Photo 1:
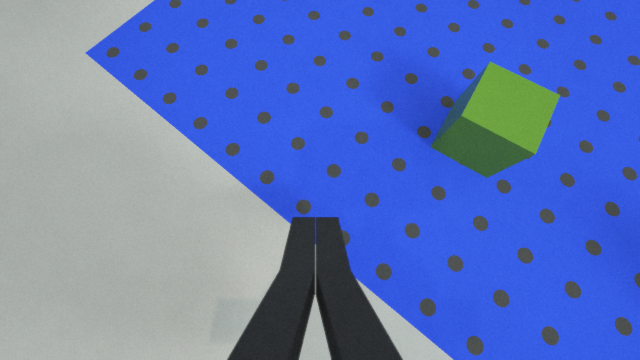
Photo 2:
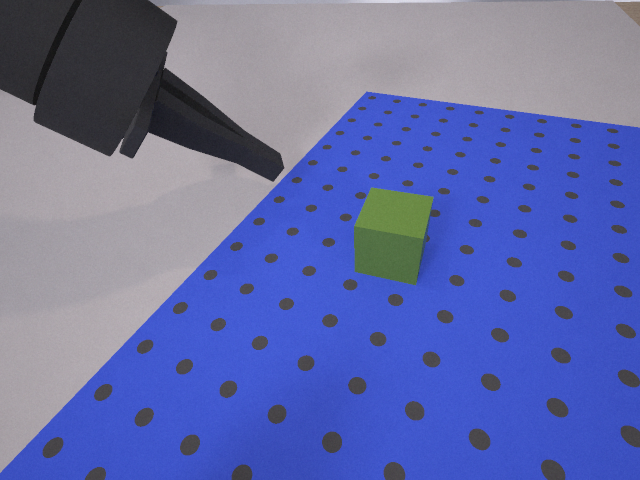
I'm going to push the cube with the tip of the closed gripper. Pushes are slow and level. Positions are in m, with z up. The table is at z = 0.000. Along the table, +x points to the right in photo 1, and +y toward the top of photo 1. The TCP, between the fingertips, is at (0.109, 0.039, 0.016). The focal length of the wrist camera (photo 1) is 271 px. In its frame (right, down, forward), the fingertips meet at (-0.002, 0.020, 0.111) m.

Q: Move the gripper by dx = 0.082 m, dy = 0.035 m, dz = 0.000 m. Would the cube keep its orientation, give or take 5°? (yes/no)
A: no

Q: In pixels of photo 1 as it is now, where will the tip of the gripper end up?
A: (497, 151)
